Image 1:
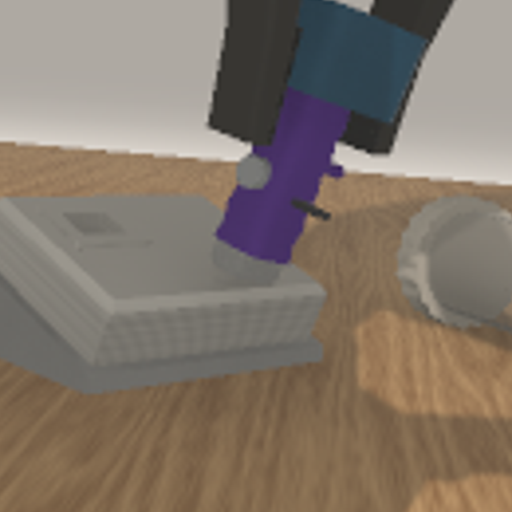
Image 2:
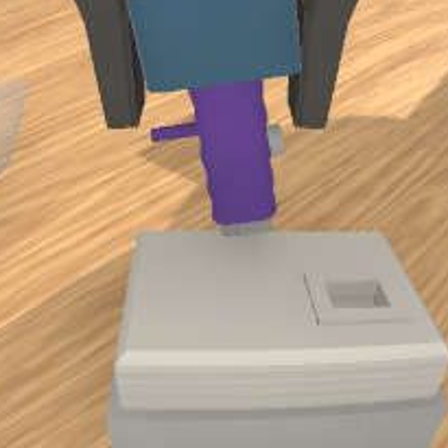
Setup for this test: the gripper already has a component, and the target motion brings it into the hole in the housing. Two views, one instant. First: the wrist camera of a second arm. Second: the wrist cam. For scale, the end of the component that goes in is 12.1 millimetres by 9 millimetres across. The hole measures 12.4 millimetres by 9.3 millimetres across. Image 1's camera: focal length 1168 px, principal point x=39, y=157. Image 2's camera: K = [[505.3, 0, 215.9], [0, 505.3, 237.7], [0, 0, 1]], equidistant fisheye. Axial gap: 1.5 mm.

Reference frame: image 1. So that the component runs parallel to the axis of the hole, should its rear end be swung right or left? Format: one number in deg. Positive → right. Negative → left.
-2

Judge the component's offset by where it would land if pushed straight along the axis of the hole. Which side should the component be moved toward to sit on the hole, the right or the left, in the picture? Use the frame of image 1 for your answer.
left

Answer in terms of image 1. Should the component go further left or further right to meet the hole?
left

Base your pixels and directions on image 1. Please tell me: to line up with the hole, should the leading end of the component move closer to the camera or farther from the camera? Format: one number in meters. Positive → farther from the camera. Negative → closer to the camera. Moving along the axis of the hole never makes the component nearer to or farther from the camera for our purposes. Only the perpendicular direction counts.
+0.0020

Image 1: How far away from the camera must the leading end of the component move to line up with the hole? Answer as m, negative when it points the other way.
+0.0020

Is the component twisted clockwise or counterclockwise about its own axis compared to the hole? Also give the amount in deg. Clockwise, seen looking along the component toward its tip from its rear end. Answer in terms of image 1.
Clockwise, 2°

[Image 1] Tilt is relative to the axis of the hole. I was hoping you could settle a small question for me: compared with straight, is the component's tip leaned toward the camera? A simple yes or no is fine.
Yes
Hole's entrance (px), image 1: x=94, y=223
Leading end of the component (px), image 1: x=241, y=274
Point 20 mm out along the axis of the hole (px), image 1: x=122, y=139
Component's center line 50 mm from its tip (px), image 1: x=333, y=50
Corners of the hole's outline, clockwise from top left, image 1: x=60, y=213, x=104, y=212, x=129, y=233, x=84, y=235
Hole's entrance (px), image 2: x=356, y=293
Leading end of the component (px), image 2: x=246, y=224
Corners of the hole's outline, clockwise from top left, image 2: x=323, y=280, x=378, y=280, x=391, y=307, x=333, y=308
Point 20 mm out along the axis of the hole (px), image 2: x=375, y=206
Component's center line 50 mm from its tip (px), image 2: x=215, y=15
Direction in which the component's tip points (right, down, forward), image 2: [0.15, 0.77, 0.62]
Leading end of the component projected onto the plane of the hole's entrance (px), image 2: x=246, y=230
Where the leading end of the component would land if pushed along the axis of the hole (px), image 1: x=238, y=280
